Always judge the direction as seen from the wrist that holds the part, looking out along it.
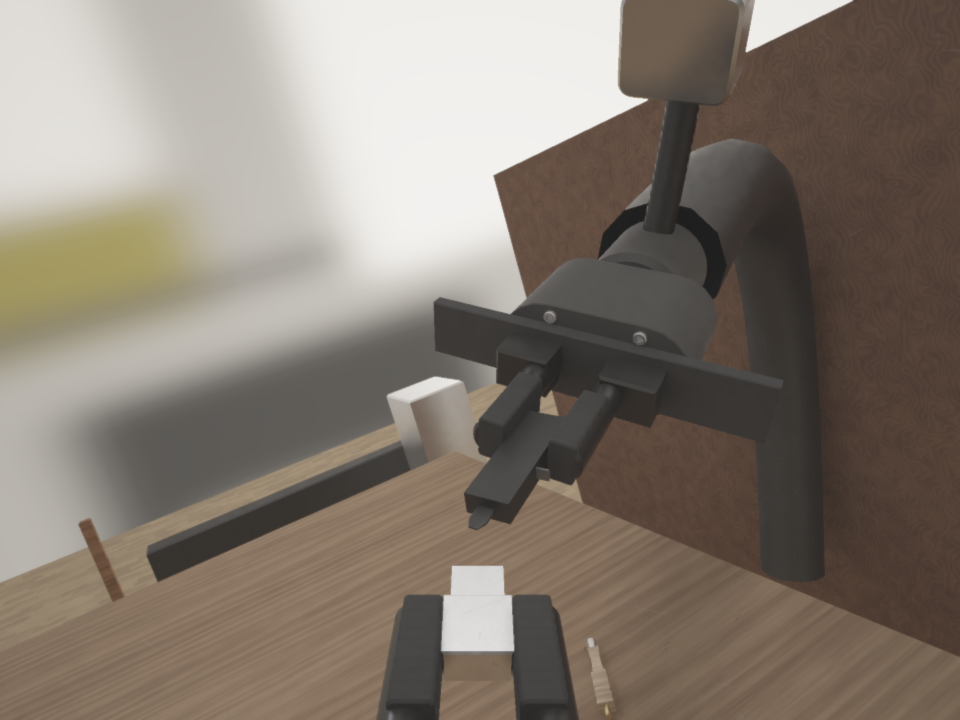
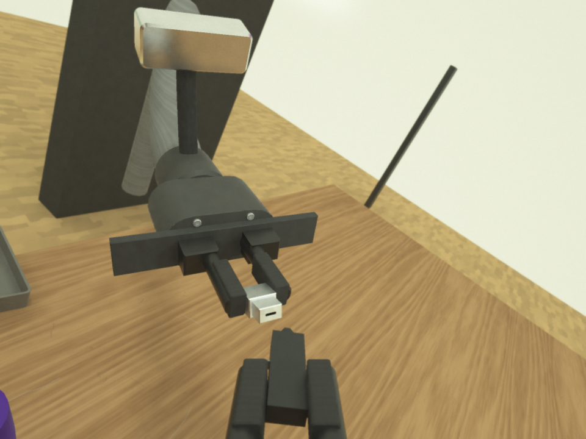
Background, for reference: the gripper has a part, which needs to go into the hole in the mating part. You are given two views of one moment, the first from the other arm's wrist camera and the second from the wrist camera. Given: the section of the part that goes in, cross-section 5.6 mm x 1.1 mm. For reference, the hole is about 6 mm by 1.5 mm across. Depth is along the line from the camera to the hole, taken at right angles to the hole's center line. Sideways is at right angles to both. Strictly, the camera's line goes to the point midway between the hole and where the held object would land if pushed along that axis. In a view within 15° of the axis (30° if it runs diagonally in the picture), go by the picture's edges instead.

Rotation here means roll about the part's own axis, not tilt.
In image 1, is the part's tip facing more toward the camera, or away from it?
Toward

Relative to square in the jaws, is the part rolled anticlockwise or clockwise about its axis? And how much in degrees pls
Clockwise, 8°
